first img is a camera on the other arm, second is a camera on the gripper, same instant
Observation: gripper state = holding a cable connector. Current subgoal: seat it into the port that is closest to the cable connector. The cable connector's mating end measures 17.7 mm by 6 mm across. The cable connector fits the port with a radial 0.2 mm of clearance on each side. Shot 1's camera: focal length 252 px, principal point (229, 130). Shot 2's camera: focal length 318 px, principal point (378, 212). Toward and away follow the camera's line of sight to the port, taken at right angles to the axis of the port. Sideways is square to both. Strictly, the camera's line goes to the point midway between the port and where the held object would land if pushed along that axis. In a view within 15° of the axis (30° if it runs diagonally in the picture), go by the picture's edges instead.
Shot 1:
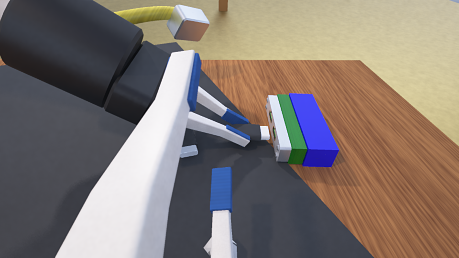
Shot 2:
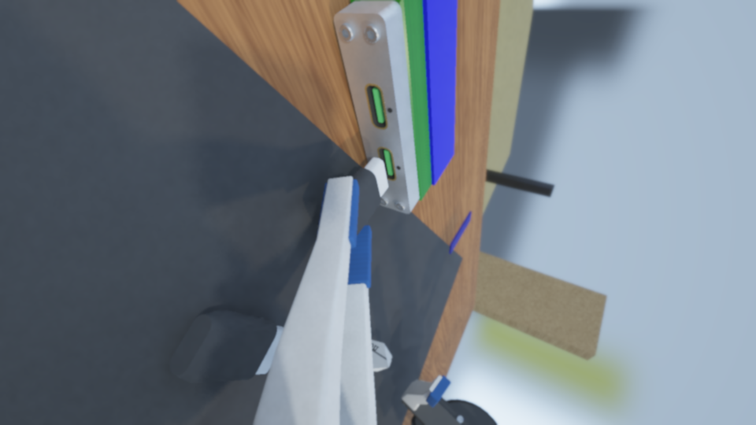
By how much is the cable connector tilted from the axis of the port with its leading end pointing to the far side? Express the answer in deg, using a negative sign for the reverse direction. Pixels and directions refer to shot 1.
0
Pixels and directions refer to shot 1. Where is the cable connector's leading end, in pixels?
(268, 133)
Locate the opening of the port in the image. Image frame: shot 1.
(274, 133)
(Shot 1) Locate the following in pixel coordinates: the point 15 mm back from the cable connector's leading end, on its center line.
(254, 132)
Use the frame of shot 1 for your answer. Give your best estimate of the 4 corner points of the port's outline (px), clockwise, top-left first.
(273, 125), (275, 136), (274, 141), (272, 129)
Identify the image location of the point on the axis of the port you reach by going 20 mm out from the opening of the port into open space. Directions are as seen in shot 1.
(255, 132)
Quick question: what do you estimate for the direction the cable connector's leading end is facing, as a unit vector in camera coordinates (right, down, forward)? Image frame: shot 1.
[1.00, 0.04, 0.04]
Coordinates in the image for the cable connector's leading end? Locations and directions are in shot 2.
(380, 173)
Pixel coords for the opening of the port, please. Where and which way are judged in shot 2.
(387, 164)
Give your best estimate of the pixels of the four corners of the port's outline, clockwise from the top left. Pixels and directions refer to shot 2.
(378, 147), (390, 150), (395, 180), (384, 177)
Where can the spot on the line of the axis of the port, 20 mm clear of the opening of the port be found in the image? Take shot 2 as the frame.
(364, 194)
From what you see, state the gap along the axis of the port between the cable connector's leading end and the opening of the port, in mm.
6
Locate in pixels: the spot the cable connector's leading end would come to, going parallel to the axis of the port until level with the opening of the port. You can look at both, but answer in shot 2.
(387, 164)
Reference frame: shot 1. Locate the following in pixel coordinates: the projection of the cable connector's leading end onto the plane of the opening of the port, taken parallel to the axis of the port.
(274, 133)
